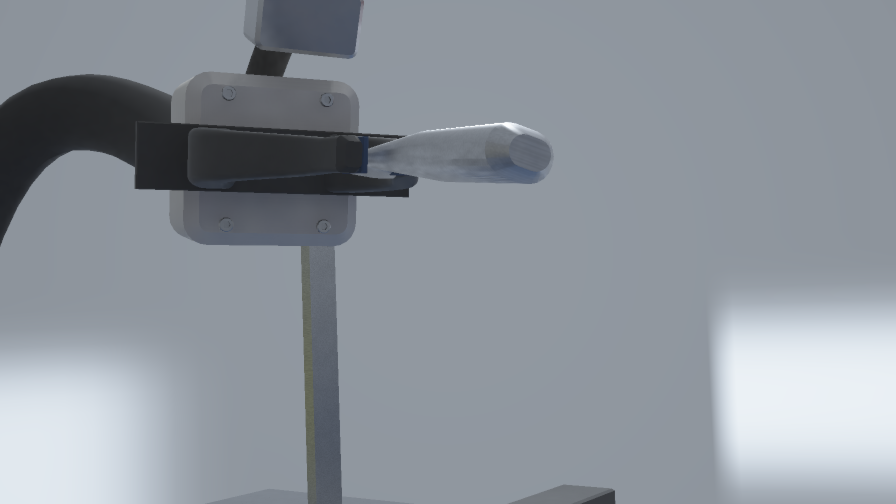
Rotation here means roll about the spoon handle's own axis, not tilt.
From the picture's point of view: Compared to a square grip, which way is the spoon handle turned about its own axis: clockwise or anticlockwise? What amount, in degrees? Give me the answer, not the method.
Clockwise, 15°
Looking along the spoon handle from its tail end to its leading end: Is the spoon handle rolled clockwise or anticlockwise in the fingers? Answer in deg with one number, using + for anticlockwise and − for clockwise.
15
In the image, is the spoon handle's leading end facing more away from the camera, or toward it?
Toward
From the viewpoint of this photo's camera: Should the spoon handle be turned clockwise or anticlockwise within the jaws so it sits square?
Anticlockwise
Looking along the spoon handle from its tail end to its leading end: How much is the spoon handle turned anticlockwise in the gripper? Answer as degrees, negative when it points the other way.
15
